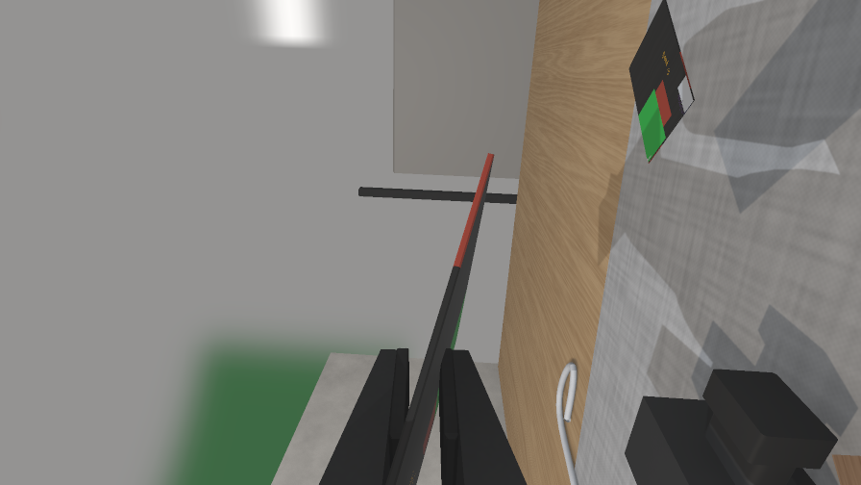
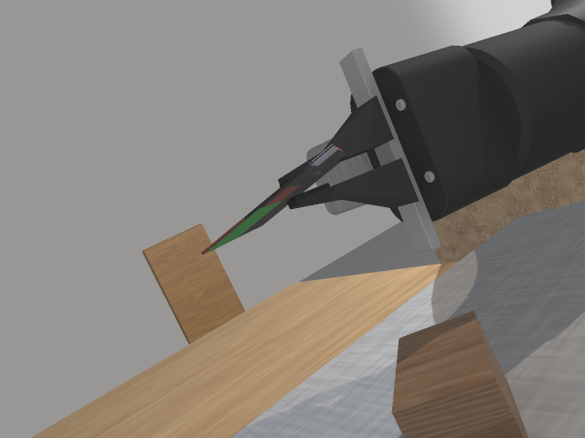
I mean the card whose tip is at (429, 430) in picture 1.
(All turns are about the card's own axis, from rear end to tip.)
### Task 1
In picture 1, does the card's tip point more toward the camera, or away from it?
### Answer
Away
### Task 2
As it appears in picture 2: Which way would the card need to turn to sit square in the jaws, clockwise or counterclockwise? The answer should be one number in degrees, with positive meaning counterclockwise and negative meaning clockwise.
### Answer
-17
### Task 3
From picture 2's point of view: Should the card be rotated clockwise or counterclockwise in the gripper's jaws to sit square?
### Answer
Clockwise
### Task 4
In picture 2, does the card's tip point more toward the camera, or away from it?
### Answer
Toward
